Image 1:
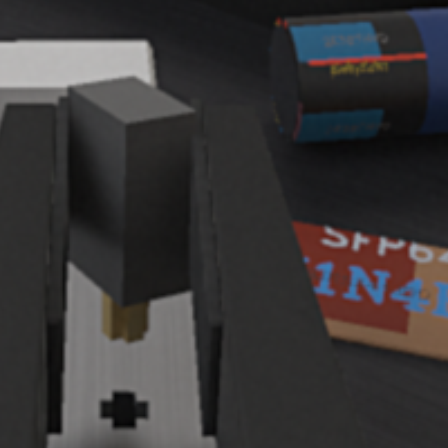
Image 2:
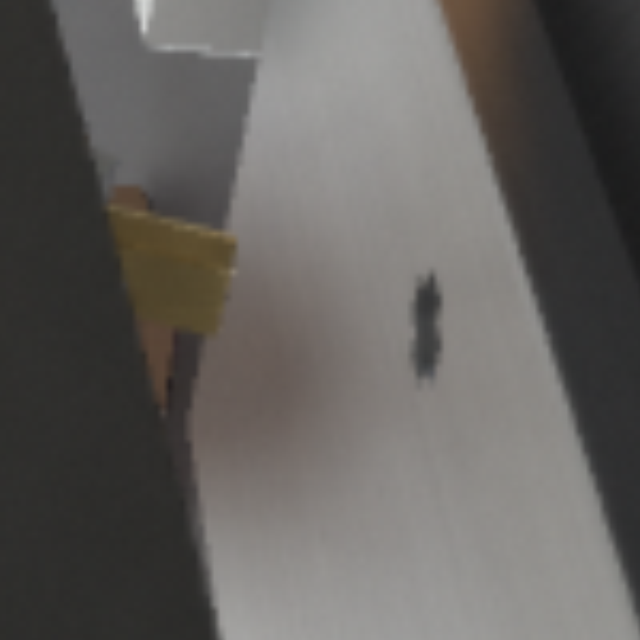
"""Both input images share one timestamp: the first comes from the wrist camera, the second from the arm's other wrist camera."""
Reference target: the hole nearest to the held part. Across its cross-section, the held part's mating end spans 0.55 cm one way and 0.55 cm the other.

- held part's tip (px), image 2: (228, 286)
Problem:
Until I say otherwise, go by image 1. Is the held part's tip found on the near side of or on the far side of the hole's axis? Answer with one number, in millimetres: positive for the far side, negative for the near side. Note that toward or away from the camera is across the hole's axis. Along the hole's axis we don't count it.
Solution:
+2.2
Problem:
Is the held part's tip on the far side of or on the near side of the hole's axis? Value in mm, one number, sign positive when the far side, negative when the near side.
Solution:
+2.2
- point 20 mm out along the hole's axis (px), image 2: (68, 298)
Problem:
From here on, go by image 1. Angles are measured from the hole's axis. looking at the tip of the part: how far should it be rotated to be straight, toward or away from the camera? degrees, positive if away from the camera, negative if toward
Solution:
+15°
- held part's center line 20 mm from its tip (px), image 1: (128, 182)
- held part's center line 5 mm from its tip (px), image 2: (140, 264)
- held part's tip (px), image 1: (125, 332)
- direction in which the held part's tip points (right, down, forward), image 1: [-0.01, 0.98, 0.22]
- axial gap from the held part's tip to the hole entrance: 10.8 mm
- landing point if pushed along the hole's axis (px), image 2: (419, 302)
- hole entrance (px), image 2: (426, 328)
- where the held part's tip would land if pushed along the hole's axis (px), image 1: (123, 396)
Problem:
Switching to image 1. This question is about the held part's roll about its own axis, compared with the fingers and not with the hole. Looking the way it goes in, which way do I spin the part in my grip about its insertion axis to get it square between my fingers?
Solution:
Clockwise
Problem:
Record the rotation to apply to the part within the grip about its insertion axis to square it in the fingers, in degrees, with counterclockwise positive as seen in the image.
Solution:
-29°
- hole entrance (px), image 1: (124, 409)
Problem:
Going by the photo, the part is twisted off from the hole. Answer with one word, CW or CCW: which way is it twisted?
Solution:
CCW
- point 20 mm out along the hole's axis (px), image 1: (126, 287)
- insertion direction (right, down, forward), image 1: [0.00, 0.89, 0.46]
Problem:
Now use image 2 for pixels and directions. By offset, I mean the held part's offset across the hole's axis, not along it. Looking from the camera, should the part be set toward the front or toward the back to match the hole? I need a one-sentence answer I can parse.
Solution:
It should be set toward the front.
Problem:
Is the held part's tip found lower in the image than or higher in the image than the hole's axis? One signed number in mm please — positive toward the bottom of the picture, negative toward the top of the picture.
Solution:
-1.4
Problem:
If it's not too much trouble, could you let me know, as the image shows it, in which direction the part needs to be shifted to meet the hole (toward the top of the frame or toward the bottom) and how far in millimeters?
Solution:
Toward the bottom of the frame, 1.4 mm
